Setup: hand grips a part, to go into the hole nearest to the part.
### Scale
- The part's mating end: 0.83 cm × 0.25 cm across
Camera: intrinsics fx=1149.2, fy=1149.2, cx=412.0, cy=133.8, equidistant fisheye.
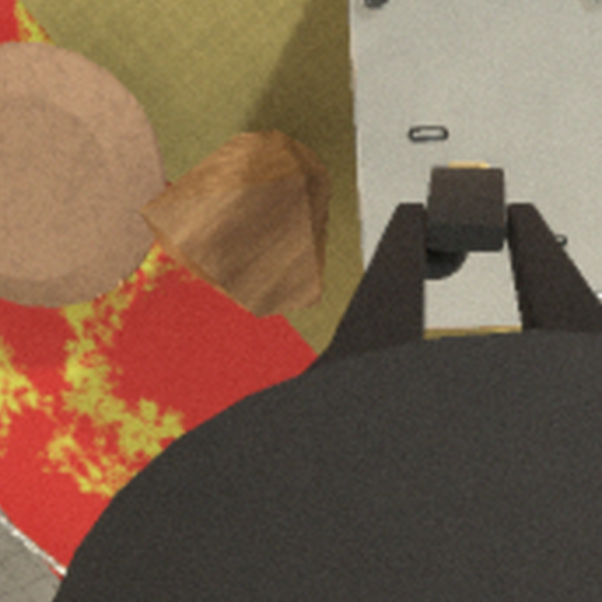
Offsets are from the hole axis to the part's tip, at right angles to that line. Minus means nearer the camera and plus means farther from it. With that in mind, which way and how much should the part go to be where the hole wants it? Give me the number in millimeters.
+3 mm

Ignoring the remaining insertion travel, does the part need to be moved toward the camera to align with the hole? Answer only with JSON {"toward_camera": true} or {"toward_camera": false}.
{"toward_camera": false}

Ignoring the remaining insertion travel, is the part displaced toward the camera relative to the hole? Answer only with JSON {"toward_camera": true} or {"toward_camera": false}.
{"toward_camera": true}

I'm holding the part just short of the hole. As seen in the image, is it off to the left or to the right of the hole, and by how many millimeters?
To the right, 8 mm

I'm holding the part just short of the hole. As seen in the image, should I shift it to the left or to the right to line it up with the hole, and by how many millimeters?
To the left, 8 mm

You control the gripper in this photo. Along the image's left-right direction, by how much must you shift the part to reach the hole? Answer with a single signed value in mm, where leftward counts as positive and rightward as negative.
+8 mm

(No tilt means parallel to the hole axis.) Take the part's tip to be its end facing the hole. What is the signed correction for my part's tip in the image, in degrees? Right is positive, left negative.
-2°

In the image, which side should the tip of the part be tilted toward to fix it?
Left
